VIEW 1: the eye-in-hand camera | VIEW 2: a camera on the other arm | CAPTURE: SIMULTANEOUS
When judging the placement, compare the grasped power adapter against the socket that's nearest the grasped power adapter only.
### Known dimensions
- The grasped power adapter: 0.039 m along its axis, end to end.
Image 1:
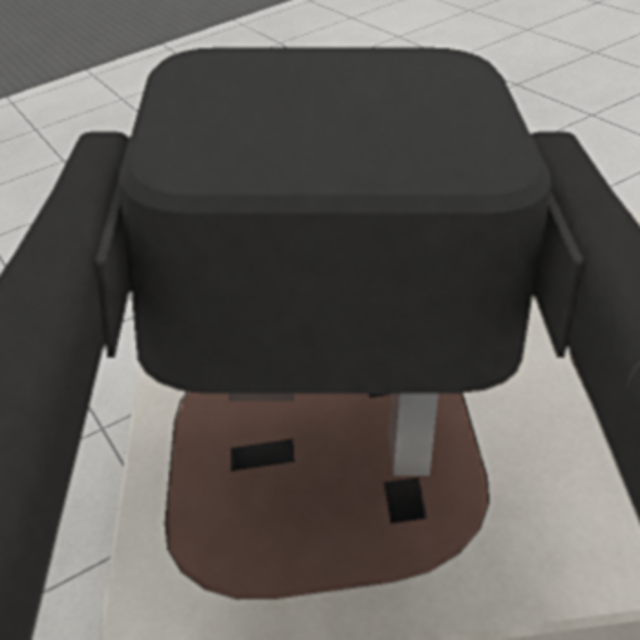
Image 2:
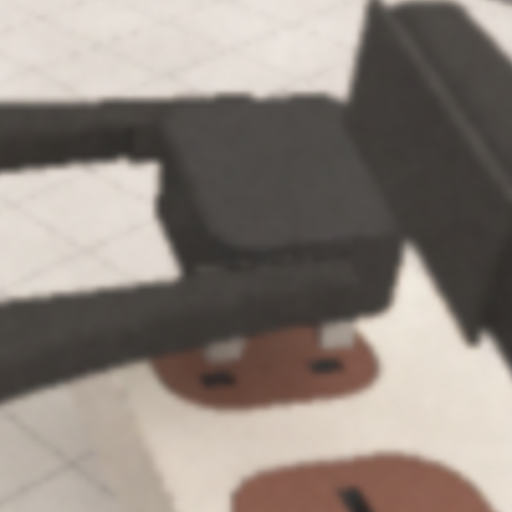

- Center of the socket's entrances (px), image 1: [319, 446]
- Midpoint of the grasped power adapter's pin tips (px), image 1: [321, 392]
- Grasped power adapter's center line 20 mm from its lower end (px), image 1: [325, 260]
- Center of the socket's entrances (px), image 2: [253, 344]
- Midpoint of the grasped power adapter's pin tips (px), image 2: [259, 313]
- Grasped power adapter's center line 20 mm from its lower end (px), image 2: [271, 237]
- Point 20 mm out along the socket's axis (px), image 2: [261, 260]
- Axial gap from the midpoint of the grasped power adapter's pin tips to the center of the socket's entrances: 0.0086 m
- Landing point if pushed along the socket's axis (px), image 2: [256, 348]
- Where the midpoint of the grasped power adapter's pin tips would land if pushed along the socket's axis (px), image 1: [331, 444]
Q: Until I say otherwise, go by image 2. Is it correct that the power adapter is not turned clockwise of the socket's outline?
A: No
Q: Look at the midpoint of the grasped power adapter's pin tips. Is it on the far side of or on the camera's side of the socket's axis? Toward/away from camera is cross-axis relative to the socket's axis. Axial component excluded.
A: Camera's side
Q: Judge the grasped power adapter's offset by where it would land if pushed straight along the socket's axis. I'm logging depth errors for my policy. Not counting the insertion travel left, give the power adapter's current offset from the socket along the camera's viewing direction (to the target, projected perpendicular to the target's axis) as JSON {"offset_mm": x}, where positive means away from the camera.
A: {"offset_mm": -1.4}
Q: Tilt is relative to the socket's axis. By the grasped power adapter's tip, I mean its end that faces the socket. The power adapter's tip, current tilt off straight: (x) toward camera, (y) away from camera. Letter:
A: y
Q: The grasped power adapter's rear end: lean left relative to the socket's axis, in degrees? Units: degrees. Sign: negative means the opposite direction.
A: -2.4
